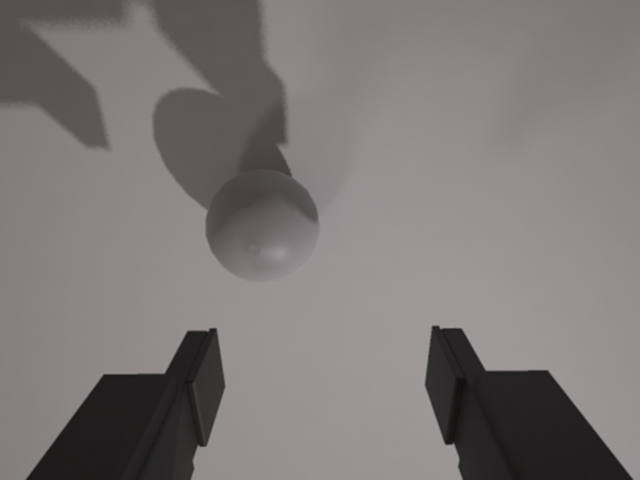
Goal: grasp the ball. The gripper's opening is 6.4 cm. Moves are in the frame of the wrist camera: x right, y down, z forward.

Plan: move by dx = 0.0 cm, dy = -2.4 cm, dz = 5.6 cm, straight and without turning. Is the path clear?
No

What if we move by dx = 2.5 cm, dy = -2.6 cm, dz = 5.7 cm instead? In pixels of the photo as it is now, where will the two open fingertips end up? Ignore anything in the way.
[307, 263] and [445, 261]

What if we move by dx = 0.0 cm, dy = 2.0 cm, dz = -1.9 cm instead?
[202, 457] and [448, 456]

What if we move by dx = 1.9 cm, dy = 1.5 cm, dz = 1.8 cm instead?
[287, 382] and [466, 381]

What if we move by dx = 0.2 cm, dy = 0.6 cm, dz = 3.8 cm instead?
[249, 343] and [405, 341]
